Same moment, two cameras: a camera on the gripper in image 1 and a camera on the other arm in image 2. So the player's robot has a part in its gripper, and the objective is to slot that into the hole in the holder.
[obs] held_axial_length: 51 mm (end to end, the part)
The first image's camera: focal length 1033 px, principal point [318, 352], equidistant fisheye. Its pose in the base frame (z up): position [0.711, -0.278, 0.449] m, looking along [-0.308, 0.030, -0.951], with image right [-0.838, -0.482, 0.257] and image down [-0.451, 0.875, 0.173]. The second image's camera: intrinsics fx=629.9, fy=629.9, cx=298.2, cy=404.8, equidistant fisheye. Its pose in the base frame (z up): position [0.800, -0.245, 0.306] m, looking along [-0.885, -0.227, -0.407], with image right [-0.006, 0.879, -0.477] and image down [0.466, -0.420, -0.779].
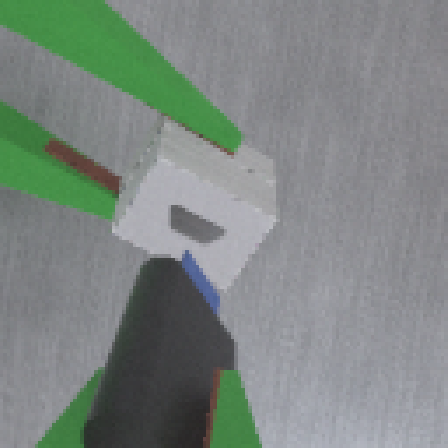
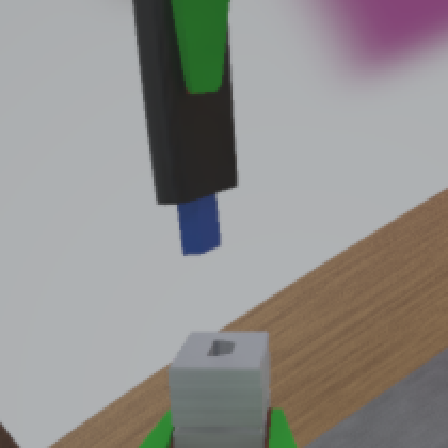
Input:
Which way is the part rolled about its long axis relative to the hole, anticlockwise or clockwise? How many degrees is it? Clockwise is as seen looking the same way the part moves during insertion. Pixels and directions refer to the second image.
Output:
27 degrees clockwise
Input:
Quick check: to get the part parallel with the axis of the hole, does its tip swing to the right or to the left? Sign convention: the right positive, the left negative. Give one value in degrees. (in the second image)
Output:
-4
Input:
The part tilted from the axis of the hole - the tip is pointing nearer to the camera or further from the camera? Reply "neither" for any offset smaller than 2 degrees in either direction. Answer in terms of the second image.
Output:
Further
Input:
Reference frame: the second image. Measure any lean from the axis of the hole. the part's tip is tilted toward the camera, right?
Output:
no
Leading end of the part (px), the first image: [195, 279]
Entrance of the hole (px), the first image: [193, 226]
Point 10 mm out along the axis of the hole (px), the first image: [191, 257]
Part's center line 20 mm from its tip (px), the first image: [181, 346]
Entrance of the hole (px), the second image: [222, 347]
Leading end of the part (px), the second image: [205, 249]
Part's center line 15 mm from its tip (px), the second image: [197, 172]
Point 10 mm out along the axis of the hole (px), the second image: [220, 299]
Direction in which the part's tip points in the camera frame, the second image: [0.06, 0.87, 0.48]
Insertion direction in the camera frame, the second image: [0.00, 0.92, 0.39]
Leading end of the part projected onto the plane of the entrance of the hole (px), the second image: [209, 348]
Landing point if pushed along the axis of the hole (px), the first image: [199, 214]
